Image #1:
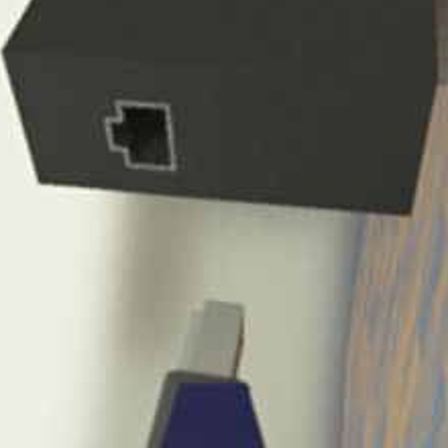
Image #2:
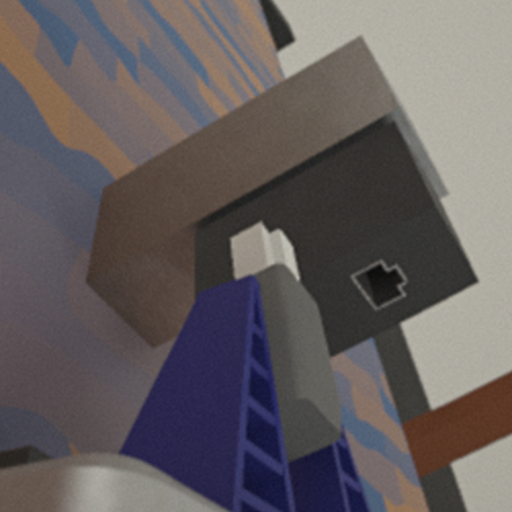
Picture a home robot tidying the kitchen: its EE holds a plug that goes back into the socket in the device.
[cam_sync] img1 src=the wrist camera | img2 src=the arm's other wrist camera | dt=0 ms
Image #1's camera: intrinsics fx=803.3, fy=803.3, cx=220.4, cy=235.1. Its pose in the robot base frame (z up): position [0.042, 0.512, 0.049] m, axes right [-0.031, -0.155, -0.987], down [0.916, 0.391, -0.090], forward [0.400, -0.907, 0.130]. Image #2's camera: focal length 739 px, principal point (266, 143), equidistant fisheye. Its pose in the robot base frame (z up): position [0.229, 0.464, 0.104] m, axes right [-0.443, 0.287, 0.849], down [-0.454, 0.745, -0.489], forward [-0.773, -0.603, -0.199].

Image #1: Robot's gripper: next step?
Move the plug 19.4 mm to the left and 27.7 mm toward the viewer. Then push it straight in.
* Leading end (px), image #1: (225, 321)
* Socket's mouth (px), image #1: (147, 136)
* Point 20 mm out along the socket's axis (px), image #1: (115, 232)
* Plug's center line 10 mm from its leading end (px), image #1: (214, 370)
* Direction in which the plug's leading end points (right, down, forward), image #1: [0.18, -0.73, 0.66]
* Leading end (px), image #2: (260, 249)
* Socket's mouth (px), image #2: (378, 285)
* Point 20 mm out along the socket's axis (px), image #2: (397, 348)
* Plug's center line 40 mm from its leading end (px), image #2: (286, 406)
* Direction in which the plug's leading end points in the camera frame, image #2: [-0.10, -0.48, 0.87]
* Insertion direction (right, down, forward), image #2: [-0.08, -0.49, 0.87]
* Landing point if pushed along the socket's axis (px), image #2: (257, 219)
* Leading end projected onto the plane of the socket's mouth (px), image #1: (234, 276)
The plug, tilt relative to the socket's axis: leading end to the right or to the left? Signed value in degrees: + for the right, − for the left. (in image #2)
-1
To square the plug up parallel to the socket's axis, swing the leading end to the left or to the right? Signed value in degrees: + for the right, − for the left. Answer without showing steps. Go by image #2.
1
